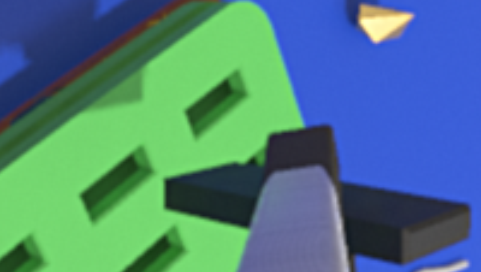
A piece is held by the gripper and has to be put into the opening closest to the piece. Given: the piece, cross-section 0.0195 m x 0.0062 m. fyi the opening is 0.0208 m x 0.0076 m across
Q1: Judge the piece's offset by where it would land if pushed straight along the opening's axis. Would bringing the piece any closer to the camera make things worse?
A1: Yes
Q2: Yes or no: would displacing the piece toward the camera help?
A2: No
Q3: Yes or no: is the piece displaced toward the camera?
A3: Yes
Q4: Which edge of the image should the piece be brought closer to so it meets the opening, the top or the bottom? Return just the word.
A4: bottom
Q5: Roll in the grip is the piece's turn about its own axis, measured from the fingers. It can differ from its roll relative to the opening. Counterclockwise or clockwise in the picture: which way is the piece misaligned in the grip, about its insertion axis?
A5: clockwise
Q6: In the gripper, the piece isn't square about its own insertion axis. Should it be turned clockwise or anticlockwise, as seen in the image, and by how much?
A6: anticlockwise, 14°
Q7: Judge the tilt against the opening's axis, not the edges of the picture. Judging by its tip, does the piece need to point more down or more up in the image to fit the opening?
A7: down
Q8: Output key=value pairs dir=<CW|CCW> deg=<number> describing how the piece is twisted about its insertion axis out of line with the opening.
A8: dir=CW deg=23
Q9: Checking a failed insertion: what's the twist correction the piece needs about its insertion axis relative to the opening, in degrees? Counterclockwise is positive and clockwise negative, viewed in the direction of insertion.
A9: 23°
